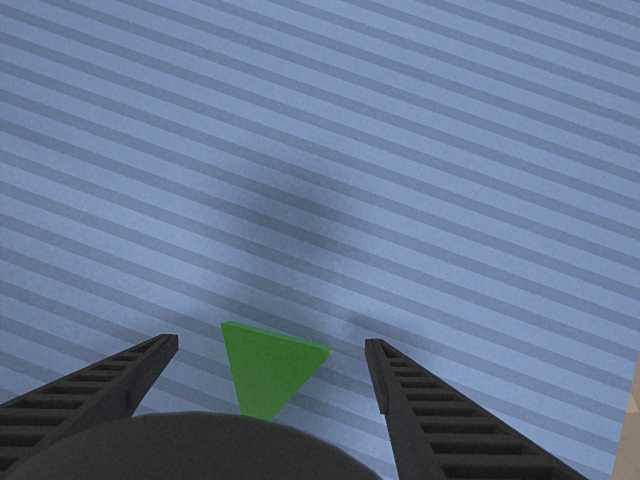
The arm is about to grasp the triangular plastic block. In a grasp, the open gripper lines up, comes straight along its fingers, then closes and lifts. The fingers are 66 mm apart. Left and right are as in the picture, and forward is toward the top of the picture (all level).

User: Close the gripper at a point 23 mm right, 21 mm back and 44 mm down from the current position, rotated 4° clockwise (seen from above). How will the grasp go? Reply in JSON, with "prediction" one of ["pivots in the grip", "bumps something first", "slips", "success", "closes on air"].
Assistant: {"prediction": "bumps something first"}
